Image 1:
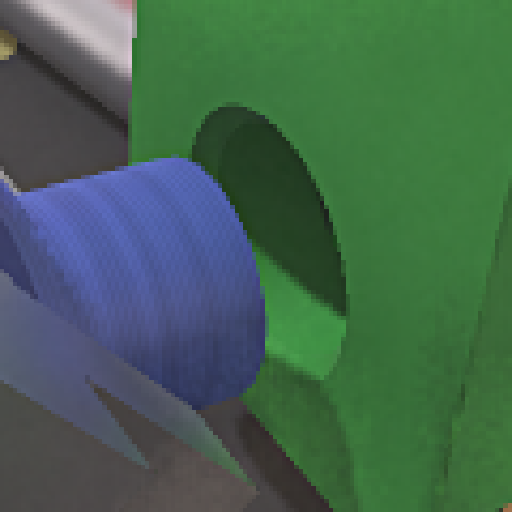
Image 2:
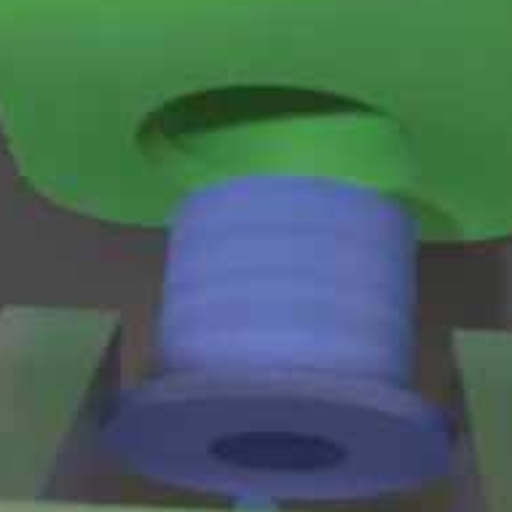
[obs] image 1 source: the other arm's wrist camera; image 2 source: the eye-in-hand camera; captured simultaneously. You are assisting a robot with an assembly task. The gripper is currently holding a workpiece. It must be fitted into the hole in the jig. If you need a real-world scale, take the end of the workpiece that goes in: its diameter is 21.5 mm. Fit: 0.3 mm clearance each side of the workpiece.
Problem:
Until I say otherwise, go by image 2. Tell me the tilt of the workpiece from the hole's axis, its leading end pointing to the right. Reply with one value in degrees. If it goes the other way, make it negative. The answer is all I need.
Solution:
0

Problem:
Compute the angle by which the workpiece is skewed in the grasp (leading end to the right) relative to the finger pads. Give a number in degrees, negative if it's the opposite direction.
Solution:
0

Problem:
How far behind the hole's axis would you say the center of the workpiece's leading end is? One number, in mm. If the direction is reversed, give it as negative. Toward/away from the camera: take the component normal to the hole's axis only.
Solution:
-1

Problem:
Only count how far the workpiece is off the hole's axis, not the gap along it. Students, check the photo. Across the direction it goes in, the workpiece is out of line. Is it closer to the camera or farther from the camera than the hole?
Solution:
Closer

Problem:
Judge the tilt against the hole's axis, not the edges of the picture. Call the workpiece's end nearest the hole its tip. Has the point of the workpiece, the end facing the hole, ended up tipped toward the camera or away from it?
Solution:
Away from it

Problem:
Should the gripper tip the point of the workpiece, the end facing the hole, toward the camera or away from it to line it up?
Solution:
Toward the camera
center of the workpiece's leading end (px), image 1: x=197, y=278
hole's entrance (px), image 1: x=262, y=247
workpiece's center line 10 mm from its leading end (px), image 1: x=95, y=308
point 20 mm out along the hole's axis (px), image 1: x=62, y=313
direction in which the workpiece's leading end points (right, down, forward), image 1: [0.86, -0.26, 0.43]
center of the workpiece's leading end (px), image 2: x=294, y=229
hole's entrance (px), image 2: x=279, y=152
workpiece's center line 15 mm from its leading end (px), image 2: x=283, y=391
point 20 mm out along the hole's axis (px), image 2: x=263, y=362
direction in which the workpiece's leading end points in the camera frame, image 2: [0.02, -0.87, 0.50]
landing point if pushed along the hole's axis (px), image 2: x=300, y=150
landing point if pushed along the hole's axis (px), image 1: x=274, y=252
